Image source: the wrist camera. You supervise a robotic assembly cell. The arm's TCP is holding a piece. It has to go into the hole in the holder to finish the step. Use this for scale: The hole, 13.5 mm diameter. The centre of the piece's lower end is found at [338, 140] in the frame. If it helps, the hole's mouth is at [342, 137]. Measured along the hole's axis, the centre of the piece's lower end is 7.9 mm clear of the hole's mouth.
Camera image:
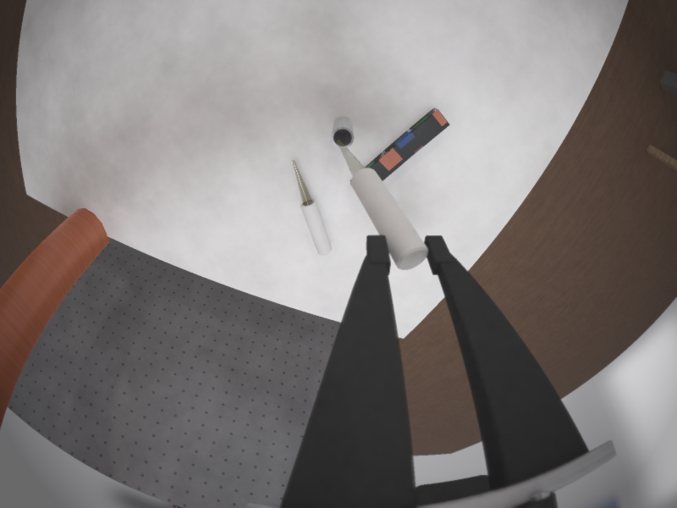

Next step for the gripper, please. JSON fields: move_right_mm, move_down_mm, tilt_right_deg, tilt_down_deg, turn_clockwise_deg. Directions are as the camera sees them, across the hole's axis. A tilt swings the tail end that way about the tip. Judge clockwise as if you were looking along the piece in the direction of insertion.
{"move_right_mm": 3.1, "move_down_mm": -0.3, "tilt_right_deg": -20, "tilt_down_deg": -14, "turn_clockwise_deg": 0}
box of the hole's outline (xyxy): [333, 129, 351, 146]
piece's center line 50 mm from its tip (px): [365, 182]
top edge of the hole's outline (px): [342, 129]
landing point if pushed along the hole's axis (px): [338, 138]
